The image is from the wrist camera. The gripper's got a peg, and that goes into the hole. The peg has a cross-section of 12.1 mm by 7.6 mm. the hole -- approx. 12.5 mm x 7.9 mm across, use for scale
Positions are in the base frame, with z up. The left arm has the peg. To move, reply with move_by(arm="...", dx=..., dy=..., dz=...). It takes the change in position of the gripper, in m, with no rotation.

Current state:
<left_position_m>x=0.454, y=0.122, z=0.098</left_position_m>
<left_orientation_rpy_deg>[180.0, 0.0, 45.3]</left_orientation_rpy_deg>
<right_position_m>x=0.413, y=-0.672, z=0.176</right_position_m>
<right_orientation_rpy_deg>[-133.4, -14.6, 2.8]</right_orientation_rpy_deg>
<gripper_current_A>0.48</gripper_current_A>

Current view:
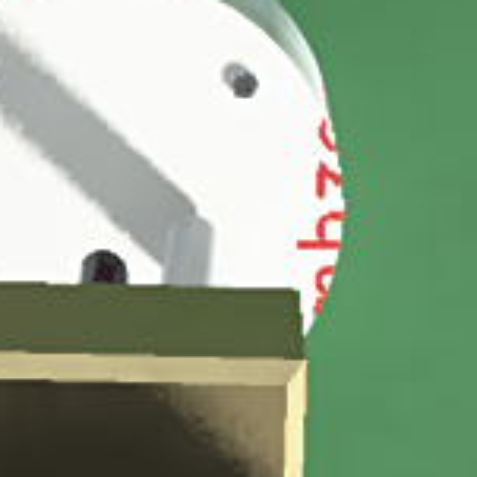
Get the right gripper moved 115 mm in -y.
move_by(arm="right", dx=0.000, dy=-0.115, dz=0.000)

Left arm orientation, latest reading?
[180.0, 0.0, 45.3]
